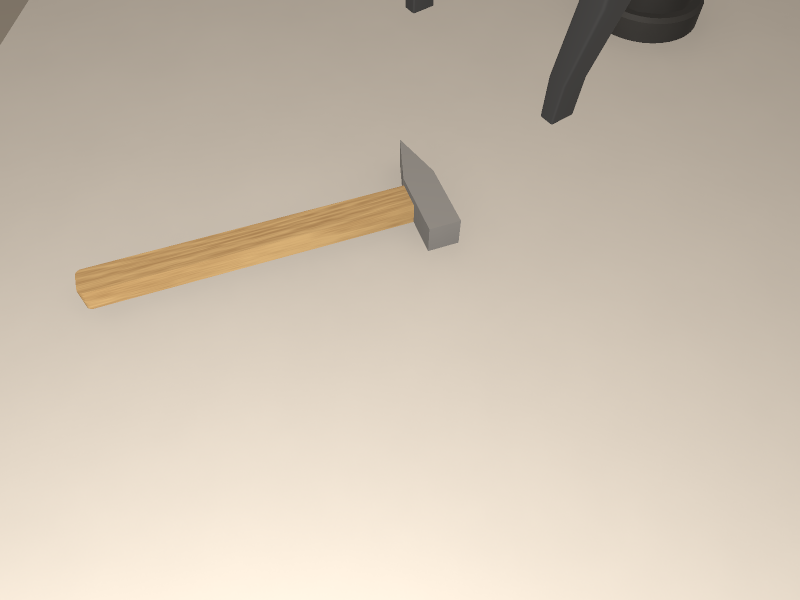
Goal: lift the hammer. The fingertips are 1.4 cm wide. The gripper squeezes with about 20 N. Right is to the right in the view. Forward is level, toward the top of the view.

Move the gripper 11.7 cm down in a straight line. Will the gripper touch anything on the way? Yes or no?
Yes
